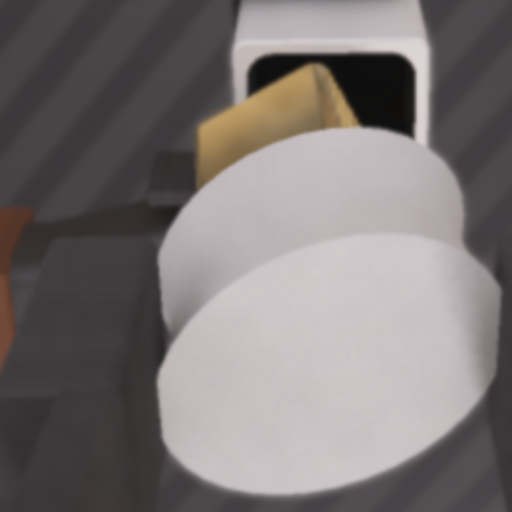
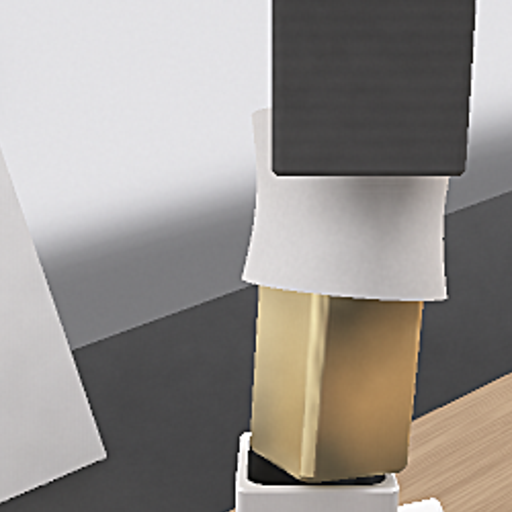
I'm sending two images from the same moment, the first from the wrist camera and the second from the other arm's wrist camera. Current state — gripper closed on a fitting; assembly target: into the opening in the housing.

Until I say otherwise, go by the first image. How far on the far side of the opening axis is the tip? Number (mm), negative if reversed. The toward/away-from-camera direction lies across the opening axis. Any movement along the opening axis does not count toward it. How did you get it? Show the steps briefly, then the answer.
The first image: tip at (290, 152), opening at (332, 134)
The second image: tip at (326, 459), opening at (313, 457)
Let g be the gap along the axis, d the offset away from the first image's camera, and s the offset to the right in the first image
s ≈ -4.6 mm
In the first image it looks 1.8 mm out along the axis: 0.34 g + 0.94 d + 0.04 s = 1.8
In the second image it looks -0.2 mm out along the axis: 0.92 g + 0.01 d + 0.38 s = -0.2
Solving: g = 1.7 mm, d = 1.5 mm
Answer: 1.5
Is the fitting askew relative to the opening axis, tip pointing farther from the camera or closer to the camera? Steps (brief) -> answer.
If it were straight, the fitting would be seen about 21° from end-on
It's seen about 25° from end-on
Its back end leans 25 - 21 = 4° farther from the camera, so its tip points closer to the camera
Answer: Closer
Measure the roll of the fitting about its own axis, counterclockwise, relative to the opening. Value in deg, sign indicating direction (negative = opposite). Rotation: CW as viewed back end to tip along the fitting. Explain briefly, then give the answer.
Across its tip, its midline runs from (229, 185) to (352, 119)
Matched to the opening, that would run from (219, 156) to (360, 149)
So it's rolled about 28° counterclockwise
Answer: 28
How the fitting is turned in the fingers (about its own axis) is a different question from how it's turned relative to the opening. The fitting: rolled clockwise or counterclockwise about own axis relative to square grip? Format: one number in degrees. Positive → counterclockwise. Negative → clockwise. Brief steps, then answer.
Across its tip, its midline runs from (229, 185) to (352, 119)
Square in the fingers, that would run from (219, 156) to (360, 149)
So it's rolled about 28° counterclockwise
Answer: 28
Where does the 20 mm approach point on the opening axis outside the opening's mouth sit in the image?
(333, 205)
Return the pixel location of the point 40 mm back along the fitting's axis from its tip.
(325, 343)
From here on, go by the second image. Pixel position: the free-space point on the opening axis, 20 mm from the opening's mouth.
(315, 319)
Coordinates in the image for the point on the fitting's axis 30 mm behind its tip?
(343, 235)
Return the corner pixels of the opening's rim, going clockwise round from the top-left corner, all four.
(249, 434), (371, 434), (389, 485), (245, 485)
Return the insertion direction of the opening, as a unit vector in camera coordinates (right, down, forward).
[0.00, 0.96, 0.26]
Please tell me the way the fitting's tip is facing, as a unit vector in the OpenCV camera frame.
[-0.06, 0.98, 0.17]
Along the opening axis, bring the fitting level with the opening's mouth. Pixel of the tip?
(325, 470)
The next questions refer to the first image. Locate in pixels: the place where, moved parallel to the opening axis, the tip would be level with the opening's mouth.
(290, 147)
